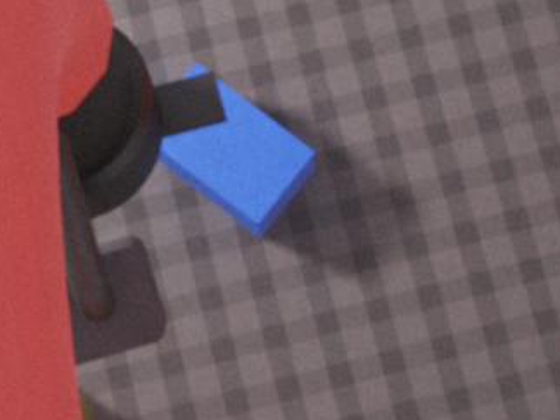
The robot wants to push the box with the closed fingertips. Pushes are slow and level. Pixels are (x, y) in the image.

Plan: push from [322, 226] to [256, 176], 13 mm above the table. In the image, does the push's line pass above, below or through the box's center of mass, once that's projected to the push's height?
Through it

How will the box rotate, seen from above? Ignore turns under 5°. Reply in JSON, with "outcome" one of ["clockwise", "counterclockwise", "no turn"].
{"outcome": "no turn"}
